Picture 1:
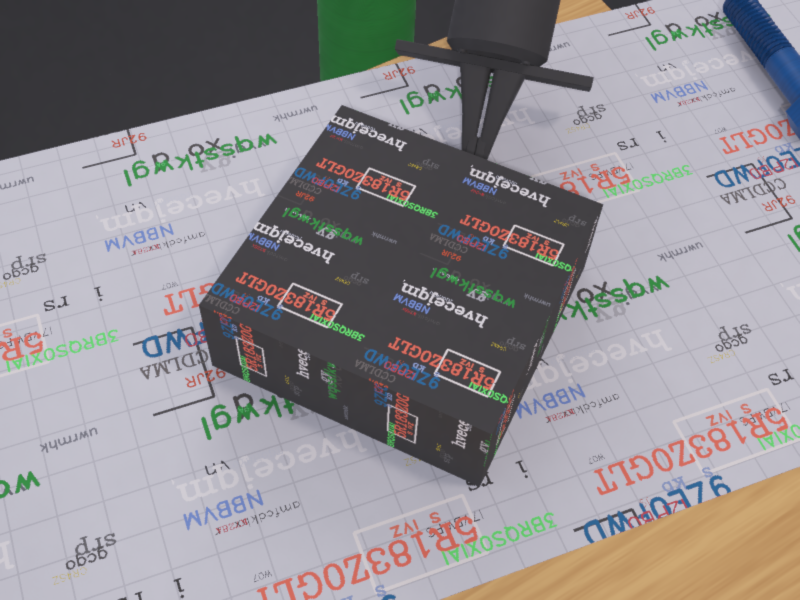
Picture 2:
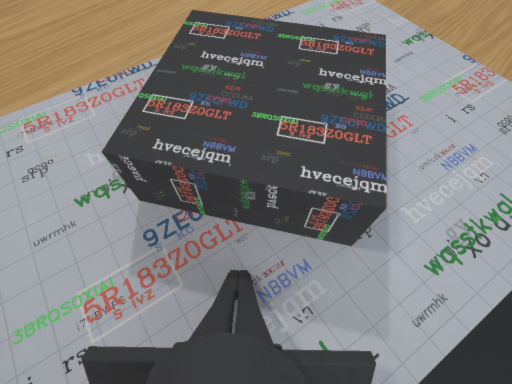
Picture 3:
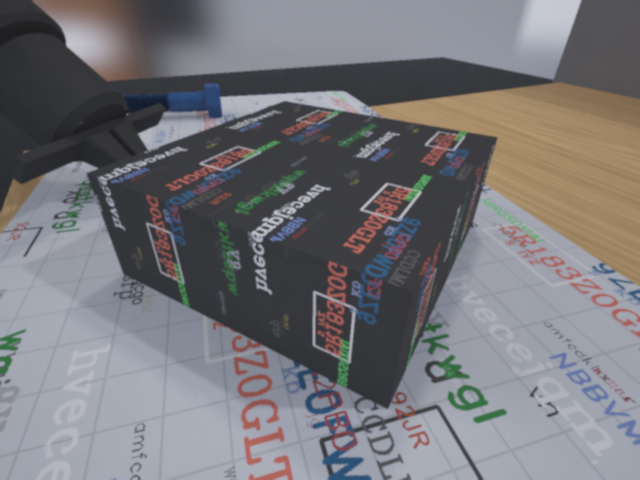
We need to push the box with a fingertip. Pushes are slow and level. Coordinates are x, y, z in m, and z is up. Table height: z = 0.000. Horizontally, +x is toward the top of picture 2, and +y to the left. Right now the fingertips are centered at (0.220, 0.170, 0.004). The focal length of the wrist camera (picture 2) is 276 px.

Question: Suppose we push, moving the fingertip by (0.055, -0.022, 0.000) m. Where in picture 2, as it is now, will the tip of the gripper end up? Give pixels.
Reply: (274, 190)

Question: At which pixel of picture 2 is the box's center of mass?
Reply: (264, 116)

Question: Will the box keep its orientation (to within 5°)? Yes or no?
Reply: No
